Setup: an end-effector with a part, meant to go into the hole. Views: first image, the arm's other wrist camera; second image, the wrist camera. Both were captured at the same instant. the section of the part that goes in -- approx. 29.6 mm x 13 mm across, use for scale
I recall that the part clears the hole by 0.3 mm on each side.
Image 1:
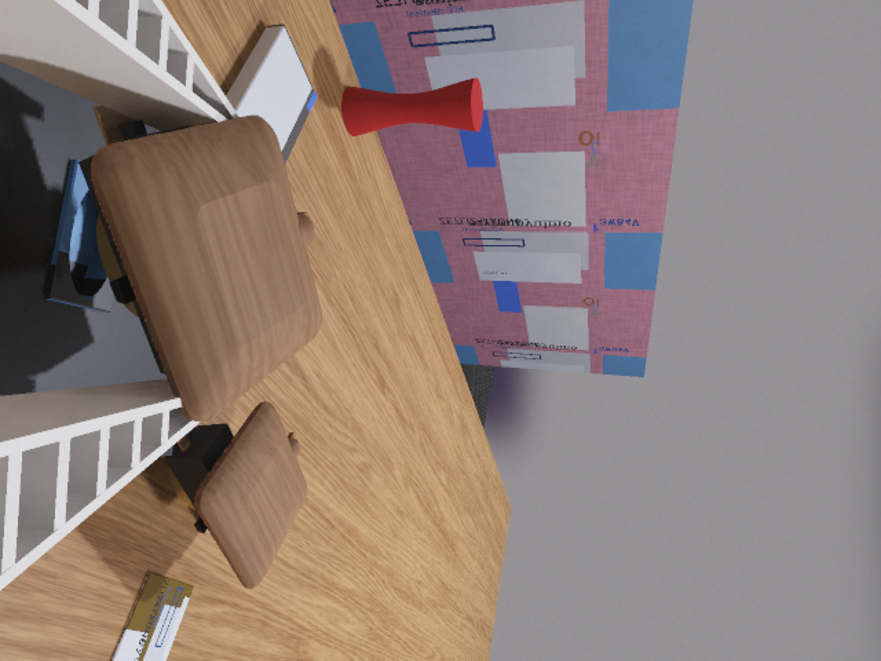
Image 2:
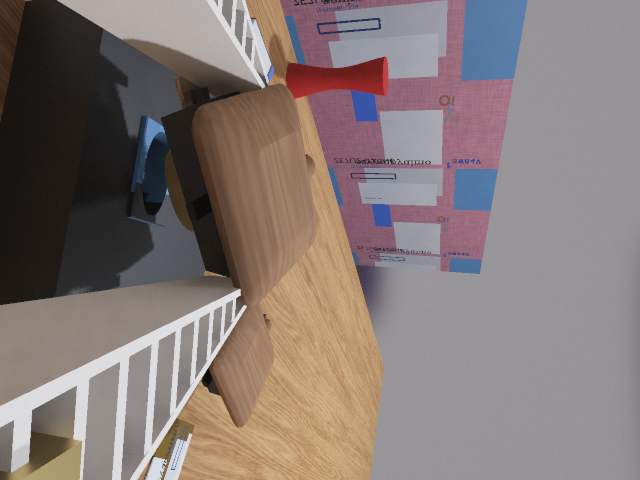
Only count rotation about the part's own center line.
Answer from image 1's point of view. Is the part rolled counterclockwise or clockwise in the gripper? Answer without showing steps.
counterclockwise
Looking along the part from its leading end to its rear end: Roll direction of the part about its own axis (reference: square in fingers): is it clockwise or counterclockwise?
clockwise
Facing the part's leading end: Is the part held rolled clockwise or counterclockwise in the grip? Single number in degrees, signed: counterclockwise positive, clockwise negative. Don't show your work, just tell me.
-26
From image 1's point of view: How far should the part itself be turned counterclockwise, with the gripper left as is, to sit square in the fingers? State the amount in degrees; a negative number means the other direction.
-26
